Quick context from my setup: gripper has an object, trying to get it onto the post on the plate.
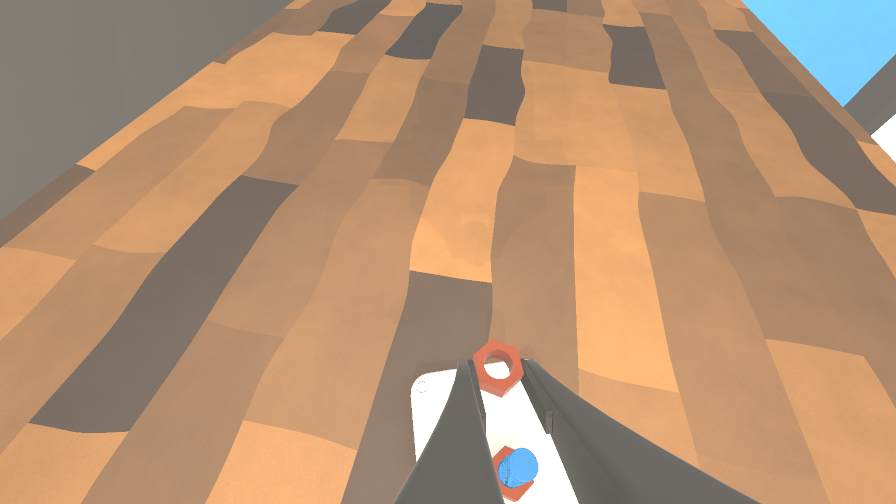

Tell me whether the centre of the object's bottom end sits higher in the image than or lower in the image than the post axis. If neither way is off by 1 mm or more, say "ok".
Higher
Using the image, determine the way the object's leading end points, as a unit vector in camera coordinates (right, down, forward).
[-0.03, 0.62, 0.78]
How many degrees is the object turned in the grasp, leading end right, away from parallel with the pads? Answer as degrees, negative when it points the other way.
0
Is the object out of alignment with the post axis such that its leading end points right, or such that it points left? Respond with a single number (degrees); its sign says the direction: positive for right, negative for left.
0
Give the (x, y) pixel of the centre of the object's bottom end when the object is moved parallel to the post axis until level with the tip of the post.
(493, 376)
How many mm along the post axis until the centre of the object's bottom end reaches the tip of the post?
Unclear from nearly end-on: roughly 0 to 8 mm. A side view would help.
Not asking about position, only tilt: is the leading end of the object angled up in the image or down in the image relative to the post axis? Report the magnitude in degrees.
0°
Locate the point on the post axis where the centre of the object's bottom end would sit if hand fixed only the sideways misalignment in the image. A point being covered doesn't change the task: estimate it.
(526, 462)
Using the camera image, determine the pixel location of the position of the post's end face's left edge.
(509, 464)
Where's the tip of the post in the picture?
(523, 464)
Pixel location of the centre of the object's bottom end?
(495, 371)
